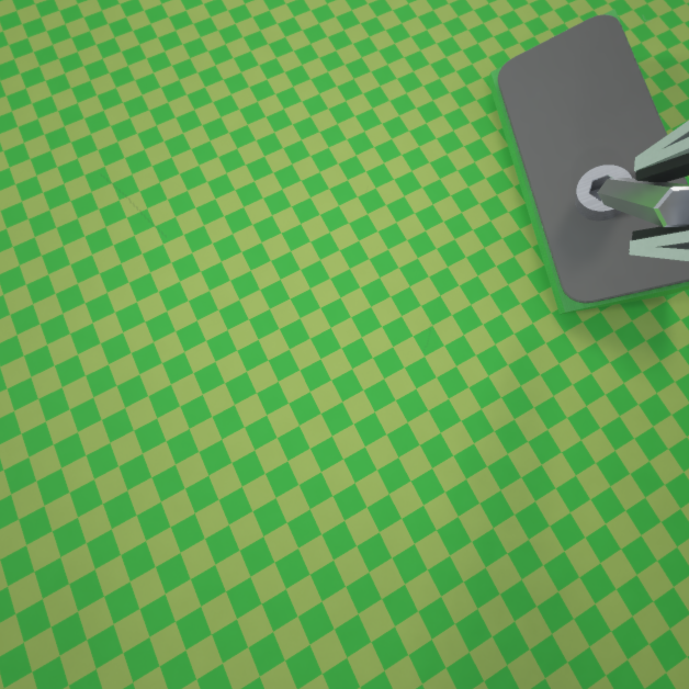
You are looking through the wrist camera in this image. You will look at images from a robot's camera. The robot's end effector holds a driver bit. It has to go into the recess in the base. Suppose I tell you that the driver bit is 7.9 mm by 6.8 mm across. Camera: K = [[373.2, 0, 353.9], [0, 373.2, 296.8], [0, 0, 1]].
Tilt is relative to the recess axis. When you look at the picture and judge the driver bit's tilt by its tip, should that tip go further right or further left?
The tip should go further right.
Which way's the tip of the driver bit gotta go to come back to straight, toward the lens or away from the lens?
Toward
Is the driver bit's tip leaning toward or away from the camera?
It's leaning away from the camera.
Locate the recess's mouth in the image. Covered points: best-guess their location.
(604, 187)
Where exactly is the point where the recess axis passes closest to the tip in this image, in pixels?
(611, 161)
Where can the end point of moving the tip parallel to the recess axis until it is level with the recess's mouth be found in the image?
(606, 214)
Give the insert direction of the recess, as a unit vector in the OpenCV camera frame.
[0.48, 0.12, 0.87]
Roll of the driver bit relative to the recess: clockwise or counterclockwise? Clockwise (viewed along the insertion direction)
Clockwise
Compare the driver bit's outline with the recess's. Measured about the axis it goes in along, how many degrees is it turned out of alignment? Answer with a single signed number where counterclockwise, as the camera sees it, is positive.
-18 degrees
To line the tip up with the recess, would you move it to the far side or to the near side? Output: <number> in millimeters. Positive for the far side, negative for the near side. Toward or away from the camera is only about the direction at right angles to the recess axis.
8
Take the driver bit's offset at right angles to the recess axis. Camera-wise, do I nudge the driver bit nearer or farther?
farther
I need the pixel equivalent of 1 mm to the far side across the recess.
3.2
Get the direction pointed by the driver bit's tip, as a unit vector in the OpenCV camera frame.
[0.32, -0.32, 0.89]
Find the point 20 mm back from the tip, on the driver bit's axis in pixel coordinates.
(641, 197)
